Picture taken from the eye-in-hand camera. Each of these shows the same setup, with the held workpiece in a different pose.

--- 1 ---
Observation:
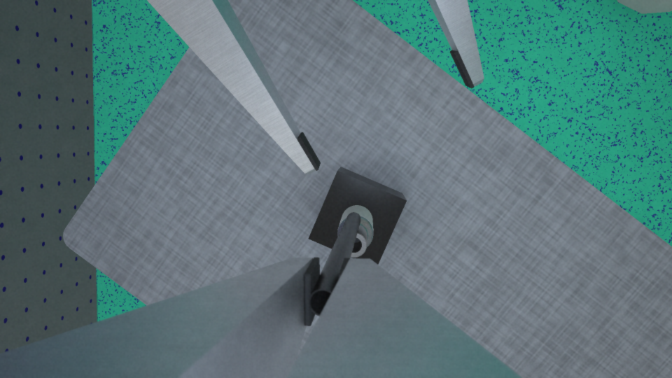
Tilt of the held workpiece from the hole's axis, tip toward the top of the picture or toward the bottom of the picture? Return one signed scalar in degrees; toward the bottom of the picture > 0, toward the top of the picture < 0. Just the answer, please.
0
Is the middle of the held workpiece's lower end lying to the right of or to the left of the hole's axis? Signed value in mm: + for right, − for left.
+0.6

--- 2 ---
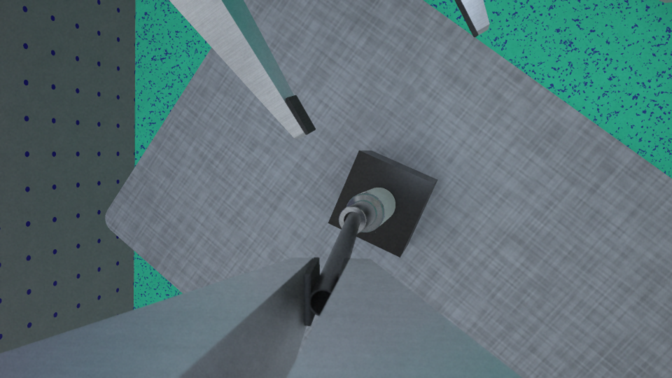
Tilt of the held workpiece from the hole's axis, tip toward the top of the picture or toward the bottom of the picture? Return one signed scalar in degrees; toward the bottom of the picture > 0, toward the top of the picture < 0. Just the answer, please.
-2
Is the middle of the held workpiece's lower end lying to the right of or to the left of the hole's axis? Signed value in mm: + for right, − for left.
+1.4

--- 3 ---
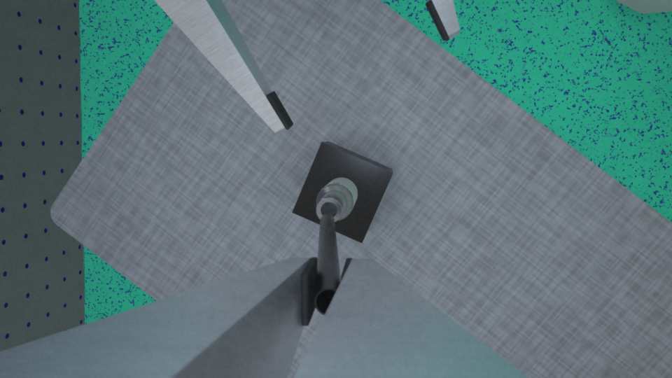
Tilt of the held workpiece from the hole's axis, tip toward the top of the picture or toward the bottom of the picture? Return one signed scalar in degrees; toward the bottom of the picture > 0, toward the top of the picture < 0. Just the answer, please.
0
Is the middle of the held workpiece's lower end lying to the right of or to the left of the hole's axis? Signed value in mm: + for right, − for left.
+1.1

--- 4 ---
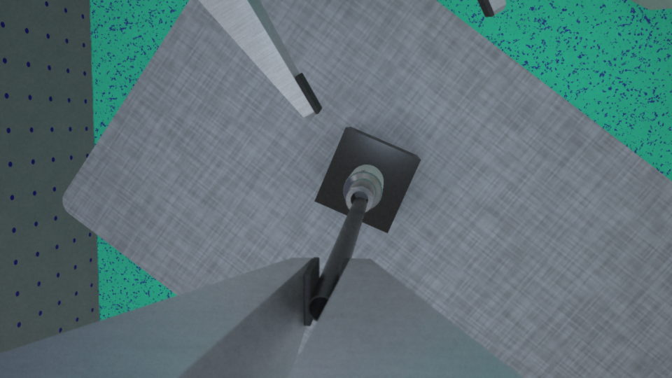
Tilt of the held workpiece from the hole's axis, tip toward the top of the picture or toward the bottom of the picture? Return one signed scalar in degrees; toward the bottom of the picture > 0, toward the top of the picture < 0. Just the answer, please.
-2
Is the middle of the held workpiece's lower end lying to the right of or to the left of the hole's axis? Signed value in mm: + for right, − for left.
+0.6

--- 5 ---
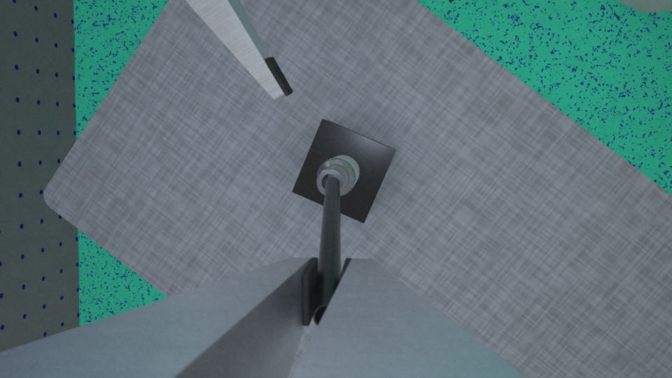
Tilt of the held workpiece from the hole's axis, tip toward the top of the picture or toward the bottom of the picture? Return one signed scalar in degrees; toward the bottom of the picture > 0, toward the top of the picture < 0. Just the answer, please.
-9
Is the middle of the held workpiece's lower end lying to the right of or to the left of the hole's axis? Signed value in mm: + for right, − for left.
+2.6

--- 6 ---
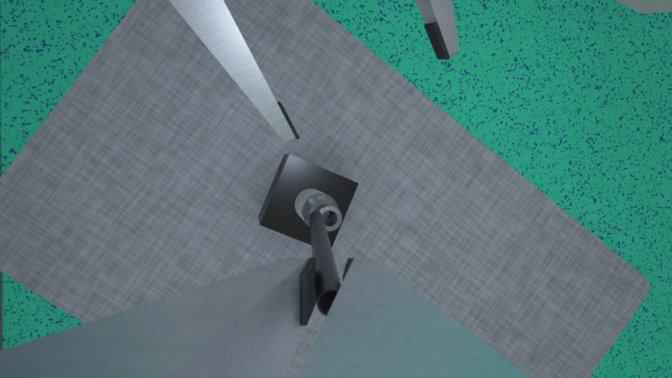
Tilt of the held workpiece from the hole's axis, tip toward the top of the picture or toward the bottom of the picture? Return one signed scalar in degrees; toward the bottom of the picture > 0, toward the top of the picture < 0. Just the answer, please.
-2
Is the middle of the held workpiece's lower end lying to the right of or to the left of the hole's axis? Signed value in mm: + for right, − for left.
-11.4
